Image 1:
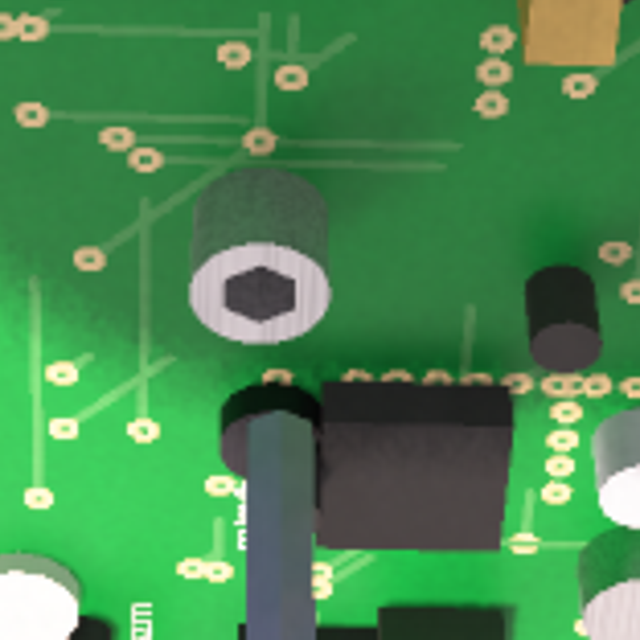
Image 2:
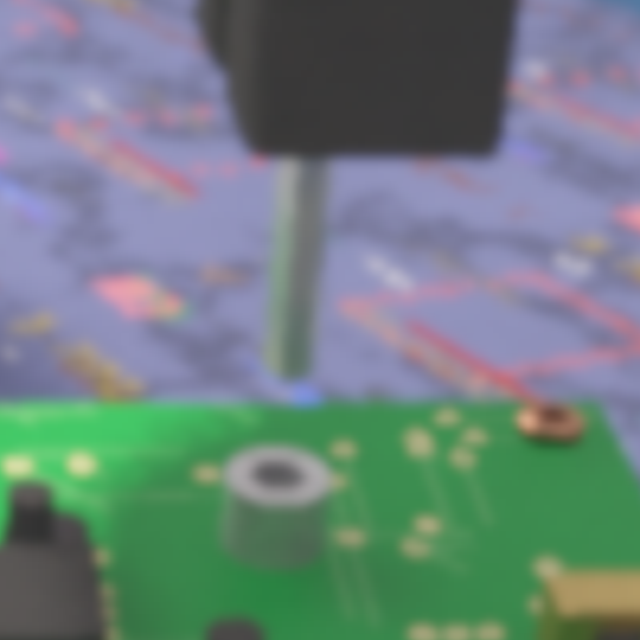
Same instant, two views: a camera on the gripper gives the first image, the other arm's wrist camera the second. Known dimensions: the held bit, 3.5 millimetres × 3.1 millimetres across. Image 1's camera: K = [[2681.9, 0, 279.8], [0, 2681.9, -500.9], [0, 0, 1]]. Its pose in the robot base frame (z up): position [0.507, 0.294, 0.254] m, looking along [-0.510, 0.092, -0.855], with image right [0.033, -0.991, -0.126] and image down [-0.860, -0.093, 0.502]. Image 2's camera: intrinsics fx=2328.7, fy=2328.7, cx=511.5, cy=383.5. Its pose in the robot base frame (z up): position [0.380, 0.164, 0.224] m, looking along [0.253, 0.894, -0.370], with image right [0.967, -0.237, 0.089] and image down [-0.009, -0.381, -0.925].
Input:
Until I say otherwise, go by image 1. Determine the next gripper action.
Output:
Move the held bit 1 mm to the left. Then guide it straight in.
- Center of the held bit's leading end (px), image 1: [280, 431]
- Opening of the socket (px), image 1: [259, 294]
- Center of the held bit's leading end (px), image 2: [288, 372]
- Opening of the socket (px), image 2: [278, 475]
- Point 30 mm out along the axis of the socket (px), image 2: [312, 51]
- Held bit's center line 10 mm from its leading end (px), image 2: [300, 232]
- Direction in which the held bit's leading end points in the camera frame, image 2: [-0.12, 0.87, 0.48]
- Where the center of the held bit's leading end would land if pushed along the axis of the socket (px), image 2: [279, 483]
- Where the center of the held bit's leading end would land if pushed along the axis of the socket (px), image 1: [280, 295]
